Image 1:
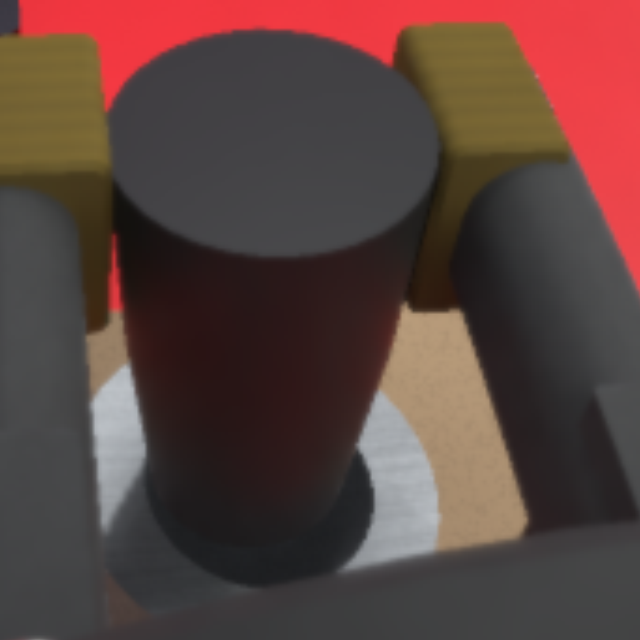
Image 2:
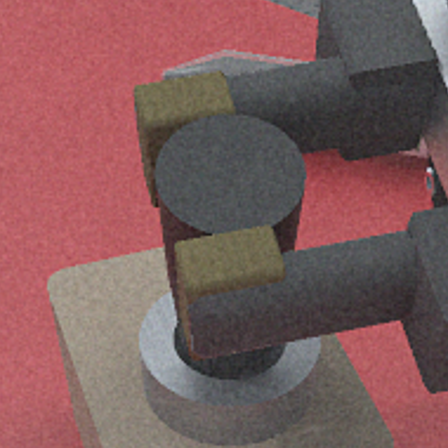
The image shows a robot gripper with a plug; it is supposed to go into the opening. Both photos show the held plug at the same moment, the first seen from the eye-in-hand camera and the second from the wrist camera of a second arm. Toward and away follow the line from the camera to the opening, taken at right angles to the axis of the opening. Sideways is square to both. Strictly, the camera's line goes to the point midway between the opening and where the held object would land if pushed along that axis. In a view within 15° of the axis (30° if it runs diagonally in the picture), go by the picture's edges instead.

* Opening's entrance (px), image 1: [261, 483]
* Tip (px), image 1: [247, 463]
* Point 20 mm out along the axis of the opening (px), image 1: [324, 360]
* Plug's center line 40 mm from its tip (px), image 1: [271, 144]
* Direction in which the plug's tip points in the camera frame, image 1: [0.04, 0.72, 0.69]
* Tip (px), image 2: [227, 335]
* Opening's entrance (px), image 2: [229, 337]
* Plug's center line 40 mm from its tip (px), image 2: [230, 179]
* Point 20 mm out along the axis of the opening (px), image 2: [230, 252]
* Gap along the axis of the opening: 2.3 mm
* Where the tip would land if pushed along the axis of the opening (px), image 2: [227, 344]
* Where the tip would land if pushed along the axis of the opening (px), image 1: [241, 475]
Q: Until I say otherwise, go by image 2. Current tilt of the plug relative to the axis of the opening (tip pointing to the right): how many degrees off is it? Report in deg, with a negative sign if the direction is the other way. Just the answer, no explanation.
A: 0
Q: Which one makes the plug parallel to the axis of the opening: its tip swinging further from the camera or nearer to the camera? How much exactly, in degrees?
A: Nearer, 12°
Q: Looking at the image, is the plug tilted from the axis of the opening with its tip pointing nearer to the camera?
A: No
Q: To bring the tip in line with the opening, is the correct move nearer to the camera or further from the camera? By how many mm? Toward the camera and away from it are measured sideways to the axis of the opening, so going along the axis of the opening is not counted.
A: Further, 1.9 mm
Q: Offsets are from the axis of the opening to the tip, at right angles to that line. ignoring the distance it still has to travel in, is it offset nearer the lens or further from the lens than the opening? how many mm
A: nearer the lens, 1.9 mm
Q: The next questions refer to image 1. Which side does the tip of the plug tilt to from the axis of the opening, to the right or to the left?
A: Right
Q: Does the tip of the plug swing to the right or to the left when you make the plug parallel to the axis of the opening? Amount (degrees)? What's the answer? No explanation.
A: Left, 11°
